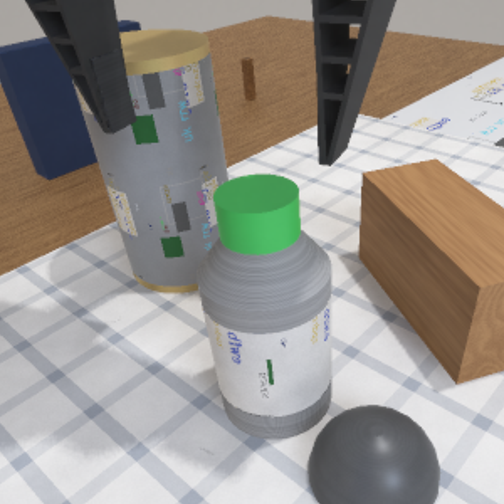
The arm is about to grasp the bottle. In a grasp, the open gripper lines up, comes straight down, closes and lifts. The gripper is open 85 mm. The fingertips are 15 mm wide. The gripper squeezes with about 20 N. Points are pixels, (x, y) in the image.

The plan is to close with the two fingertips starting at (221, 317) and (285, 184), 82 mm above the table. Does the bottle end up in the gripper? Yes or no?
Yes
